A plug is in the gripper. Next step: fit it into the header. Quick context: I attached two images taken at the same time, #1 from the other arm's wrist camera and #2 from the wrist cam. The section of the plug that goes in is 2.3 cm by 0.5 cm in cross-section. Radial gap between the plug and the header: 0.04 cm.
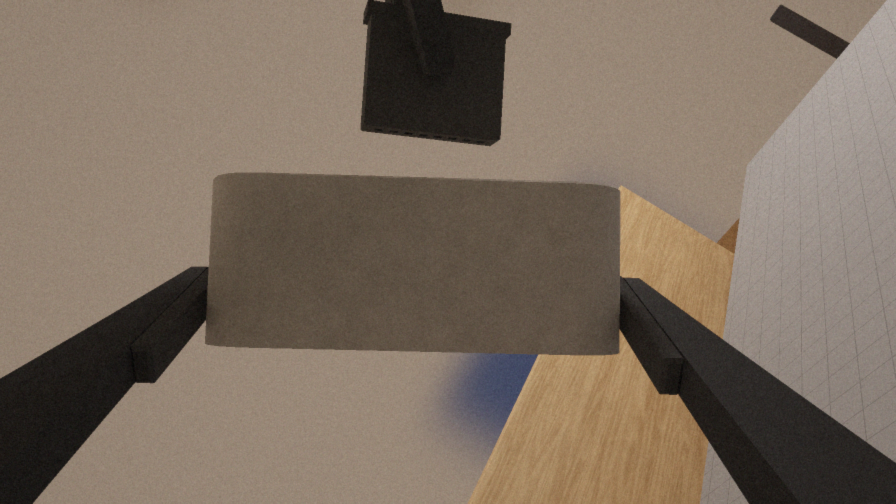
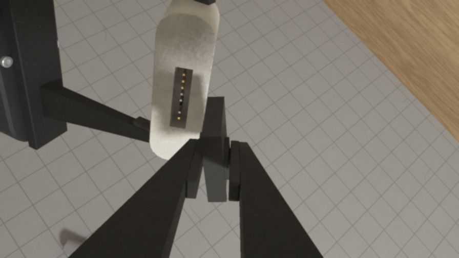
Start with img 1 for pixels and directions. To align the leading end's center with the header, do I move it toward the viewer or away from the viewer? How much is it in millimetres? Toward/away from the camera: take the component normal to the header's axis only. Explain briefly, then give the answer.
Img 1: leading end at (430, 136), header at (422, 188)
Img 2: leading end at (218, 126), header at (180, 99)
Let g be the gap along the axis, d the offset away from img 1's camera, and s the offset to the right in img 1
s ≈ 1.0 mm
In img 1 it looks 8.8 mm out along the axis: 0.99 g - 0.16 d = 8.8
In img 2 it looks 13.8 mm across the axis (right is positive): 0.99 d + 0.15 s = 13.8
Solving: g = 11.1 mm, d = 13.8 mm
So: toward, 13.8 mm

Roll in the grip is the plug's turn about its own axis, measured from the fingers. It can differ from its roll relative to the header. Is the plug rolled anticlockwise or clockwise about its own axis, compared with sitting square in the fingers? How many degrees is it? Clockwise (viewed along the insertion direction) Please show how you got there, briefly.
Across its leading end, its midline runs from (362, 127) to (495, 143)
Square in the fingers, that would run from (361, 129) to (497, 142)
So it's rolled about 6° anticlockwise
So: anticlockwise, 6 degrees

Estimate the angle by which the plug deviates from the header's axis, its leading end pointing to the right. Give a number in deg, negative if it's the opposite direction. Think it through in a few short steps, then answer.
Leading end at (430, 136)
10 mm back along its center line: (434, 77)
If it were straight, that would be at (432, 77)
The difference has a component of 2.0 px to the right
At about 5.94 px/mm, that's 2.0 / 5.94 = 0.3 mm
Its tail end leans asin(0.3 / 10) = 2° that way, so its leading end points to the left
So: -2

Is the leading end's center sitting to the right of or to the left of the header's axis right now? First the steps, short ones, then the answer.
Leading end at (430, 136), header at (422, 188)
Gap along the axis ≈ 11.2 mm
Pushed straight in, it lands at (428, 202)
Its miss has a component of 6.2 px to the right
Scale that way ≈ 6.41 px/mm
Offset = 6.2 / 6.41 = 1.0 mm
So: right

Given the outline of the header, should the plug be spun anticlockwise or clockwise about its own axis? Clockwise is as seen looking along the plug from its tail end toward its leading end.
clockwise
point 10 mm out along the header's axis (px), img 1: (424, 121)
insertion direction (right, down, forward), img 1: [-0.03, 1.00, -0.07]
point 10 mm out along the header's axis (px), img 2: (176, 115)
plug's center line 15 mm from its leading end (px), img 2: (215, 158)
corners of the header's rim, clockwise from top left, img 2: (175, 66), (193, 69), (185, 128), (169, 126)
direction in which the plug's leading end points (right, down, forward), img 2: [0.04, -0.61, 0.80]
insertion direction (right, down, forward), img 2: [0.03, -0.58, 0.81]
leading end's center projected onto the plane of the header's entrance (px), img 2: (220, 108)
